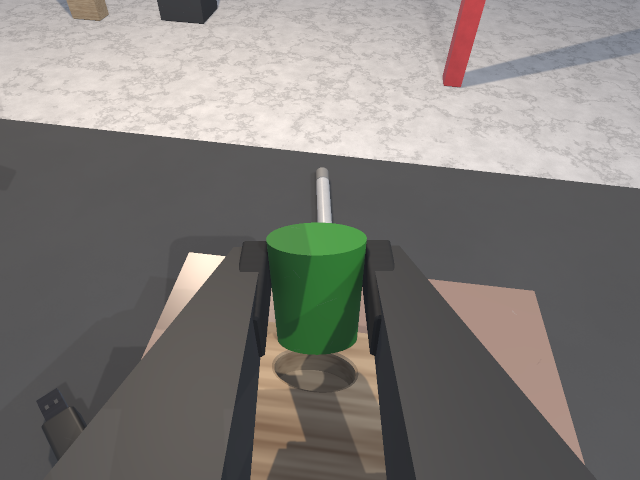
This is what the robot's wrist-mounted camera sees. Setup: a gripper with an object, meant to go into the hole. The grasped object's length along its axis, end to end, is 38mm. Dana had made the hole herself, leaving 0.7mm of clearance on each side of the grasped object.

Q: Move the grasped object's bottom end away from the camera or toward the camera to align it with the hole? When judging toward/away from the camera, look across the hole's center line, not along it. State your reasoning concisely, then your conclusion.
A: Tip at (317, 337), hole at (314, 369)
Gap along the axis ≈ 9.4 mm
Pushed straight in, it lands at (316, 354)
Its miss has a component of 14.9 px away from the camera
Scale that way ≈ 3.11 px/mm
Offset = 14.9 / 3.11 = 4.8 mm
Final answer: toward
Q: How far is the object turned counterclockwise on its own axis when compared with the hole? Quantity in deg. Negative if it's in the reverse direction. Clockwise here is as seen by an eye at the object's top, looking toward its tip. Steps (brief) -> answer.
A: Across its tip, its midline runs from (278, 338) to (356, 337)
Matched to the hole, that would run from (278, 334) to (356, 341)
So it's rolled about 7° counterclockwise
Final answer: 7
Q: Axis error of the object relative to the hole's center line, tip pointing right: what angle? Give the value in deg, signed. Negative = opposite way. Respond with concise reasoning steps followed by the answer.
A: Tip at (317, 337)
30 mm back along its center line: (316, 262)
If it were straight, that would be at (321, 269)
The difference has a component of 4.9 px left
At about 4.26 px/mm, that's 4.9 / 4.26 = 1.2 mm
Its top leans asin(1.2 / 30) = 2° that way, so its tip points right
Final answer: 2
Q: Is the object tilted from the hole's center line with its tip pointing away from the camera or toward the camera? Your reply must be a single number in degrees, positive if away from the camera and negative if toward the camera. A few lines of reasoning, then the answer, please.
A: If it were straight, the object would be seen about 31° from end-on
It's seen about 35° from end-on
Its top leans 35 - 31 = 4° away from the camera, so its tip points toward the camera
Final answer: -4
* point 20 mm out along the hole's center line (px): (316, 332)
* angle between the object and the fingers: 90°
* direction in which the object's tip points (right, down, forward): [0.00, 0.75, 0.66]
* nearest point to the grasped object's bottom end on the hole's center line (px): (315, 353)
